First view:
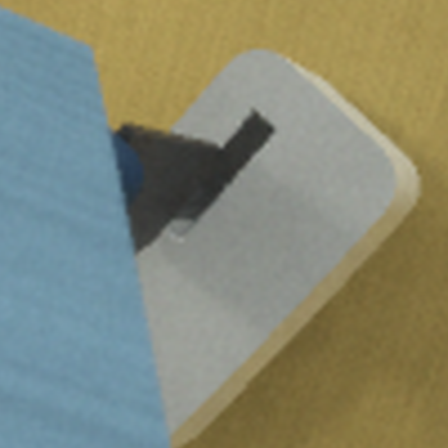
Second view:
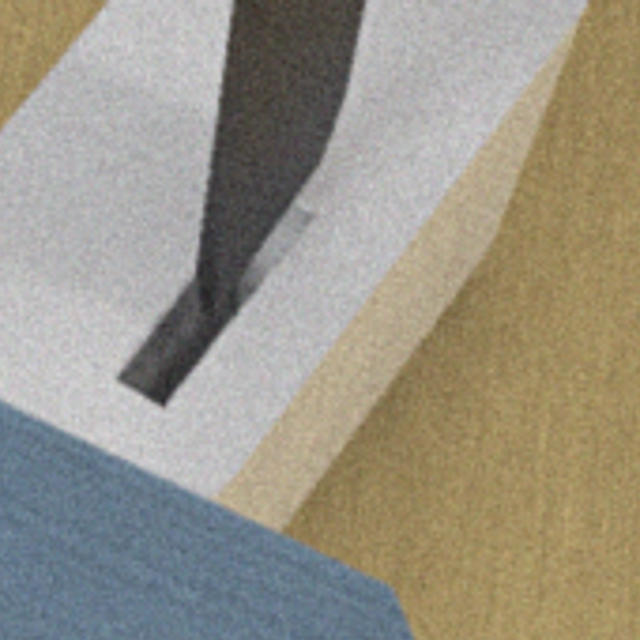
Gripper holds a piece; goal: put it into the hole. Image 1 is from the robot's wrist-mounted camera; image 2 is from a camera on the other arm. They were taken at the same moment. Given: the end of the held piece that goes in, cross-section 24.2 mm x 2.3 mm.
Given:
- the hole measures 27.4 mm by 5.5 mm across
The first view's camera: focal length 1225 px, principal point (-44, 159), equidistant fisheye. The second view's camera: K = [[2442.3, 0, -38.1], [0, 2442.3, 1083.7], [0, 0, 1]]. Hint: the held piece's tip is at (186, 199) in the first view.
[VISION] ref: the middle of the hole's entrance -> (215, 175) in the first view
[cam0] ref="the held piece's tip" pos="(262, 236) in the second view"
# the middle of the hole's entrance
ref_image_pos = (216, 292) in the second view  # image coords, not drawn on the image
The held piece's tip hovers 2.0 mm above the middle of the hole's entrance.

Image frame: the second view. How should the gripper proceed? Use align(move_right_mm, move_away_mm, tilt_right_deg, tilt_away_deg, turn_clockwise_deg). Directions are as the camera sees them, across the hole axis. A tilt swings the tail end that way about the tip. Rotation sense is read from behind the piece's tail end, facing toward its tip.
align(-3.0, -5.9, 3, 1, 2)

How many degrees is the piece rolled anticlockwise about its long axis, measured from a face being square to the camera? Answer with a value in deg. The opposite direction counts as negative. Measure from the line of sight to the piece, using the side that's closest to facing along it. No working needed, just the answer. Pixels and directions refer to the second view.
-22
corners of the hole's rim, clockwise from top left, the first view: (254, 110), (275, 130), (177, 240), (157, 220)
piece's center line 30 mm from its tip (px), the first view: (139, 197)
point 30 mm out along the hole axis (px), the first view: (164, 170)
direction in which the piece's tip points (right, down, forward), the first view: [0.42, 0.04, 0.91]
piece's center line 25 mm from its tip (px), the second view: (294, 52)
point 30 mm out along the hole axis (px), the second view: (267, 73)
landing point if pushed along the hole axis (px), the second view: (258, 250)
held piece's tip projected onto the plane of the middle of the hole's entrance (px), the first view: (189, 199)
